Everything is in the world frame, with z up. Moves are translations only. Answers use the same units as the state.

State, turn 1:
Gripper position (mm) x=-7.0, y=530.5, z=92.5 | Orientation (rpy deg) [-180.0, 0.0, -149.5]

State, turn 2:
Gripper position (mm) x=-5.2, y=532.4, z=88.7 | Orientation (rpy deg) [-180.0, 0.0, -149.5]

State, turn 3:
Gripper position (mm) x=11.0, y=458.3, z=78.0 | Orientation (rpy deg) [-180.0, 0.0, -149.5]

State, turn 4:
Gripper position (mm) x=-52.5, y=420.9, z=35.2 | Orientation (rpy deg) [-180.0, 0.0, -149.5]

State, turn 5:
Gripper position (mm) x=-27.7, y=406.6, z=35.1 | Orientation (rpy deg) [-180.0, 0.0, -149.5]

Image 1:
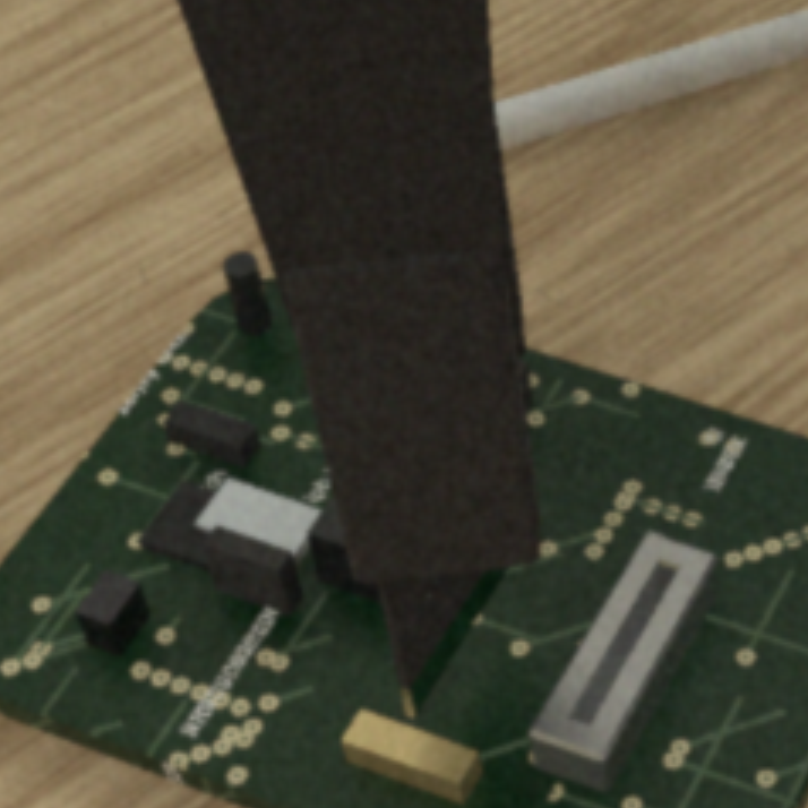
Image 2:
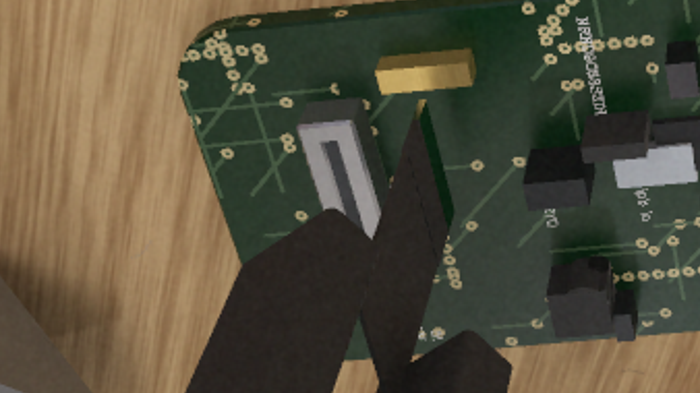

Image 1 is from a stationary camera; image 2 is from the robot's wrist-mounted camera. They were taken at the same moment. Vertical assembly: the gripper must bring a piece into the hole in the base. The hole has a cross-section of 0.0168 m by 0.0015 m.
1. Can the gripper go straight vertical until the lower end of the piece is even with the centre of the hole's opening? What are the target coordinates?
x=-27.7, y=406.6, z=34.3
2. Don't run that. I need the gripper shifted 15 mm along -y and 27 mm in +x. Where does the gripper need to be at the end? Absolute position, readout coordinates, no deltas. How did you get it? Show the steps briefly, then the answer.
Now at x=-27.7, y=406.6, z=35.1
Move by x=27.0, y=-15.0, z=0.0
x: -27.7 + 27.0 = -0.7
y: 406.6 - 15.0 = 391.6
z: 35.1 + 0.0 = 35.1
Answer: x=-0.7, y=391.6, z=35.1
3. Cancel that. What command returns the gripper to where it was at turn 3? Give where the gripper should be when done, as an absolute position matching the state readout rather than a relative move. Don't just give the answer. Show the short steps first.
Now at x=-27.7, y=406.6, z=35.1
Move by x=38.7, y=51.7, z=42.9
x: -27.7 + 38.7 = 11.0
y: 406.6 + 51.7 = 458.3
z: 35.1 + 42.9 = 78.0
Answer: x=11.0, y=458.3, z=78.0
